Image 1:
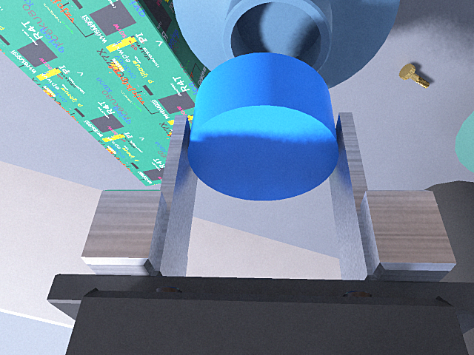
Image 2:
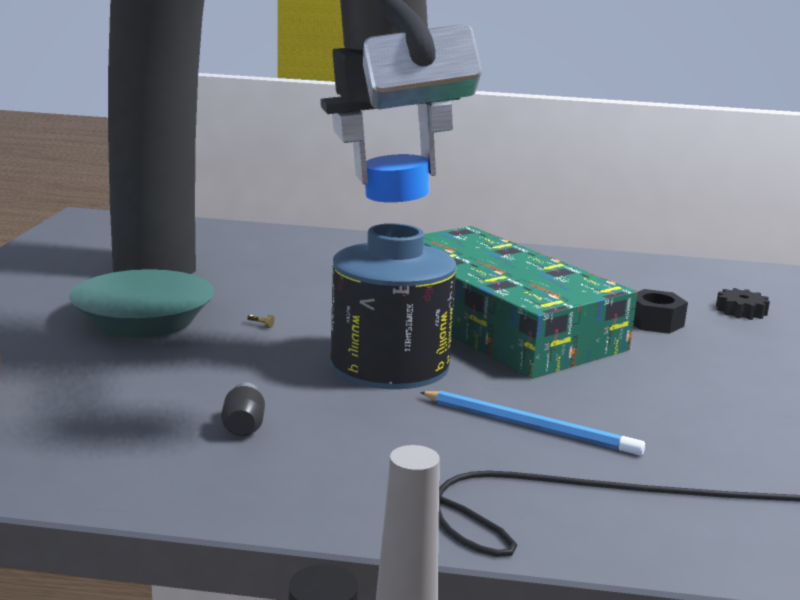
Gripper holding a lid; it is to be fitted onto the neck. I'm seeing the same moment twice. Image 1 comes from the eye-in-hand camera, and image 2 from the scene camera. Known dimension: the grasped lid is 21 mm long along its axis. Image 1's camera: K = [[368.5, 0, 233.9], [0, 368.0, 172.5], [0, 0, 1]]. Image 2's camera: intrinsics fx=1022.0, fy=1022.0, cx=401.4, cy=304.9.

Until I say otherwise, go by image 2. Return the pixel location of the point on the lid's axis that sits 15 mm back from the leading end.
x=396, y=170

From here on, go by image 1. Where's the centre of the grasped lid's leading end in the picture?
x=262, y=108

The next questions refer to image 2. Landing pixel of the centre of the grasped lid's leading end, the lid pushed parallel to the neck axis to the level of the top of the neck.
x=396, y=227

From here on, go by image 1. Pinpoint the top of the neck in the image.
x=275, y=45

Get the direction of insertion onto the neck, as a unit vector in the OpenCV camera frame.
[0.16, -0.79, 0.59]

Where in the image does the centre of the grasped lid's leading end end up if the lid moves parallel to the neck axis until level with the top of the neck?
x=269, y=63

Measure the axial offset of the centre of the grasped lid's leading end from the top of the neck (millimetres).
23.2

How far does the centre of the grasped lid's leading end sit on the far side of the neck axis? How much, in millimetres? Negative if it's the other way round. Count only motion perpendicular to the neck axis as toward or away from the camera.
7.1

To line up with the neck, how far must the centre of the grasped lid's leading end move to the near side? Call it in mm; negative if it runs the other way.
7.1

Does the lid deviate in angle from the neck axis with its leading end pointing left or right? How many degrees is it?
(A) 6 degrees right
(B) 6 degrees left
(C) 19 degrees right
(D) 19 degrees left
B

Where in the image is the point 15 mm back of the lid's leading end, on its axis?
x=262, y=145

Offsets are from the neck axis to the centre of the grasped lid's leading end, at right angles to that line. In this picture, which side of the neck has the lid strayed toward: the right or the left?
It has strayed toward the left.

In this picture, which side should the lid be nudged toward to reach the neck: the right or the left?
It should be nudged toward the right.

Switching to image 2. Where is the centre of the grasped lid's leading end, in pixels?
x=397, y=193

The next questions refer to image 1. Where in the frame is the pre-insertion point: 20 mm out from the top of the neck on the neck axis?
x=268, y=84

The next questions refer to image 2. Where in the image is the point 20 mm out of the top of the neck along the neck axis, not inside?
x=397, y=201

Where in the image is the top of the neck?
x=395, y=230
